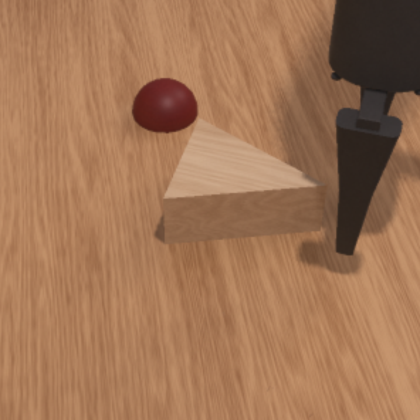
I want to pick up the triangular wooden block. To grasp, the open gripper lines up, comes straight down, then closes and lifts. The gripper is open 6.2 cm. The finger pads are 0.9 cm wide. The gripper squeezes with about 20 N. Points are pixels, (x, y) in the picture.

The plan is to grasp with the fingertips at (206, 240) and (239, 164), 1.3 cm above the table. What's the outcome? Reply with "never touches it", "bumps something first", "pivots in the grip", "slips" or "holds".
holds
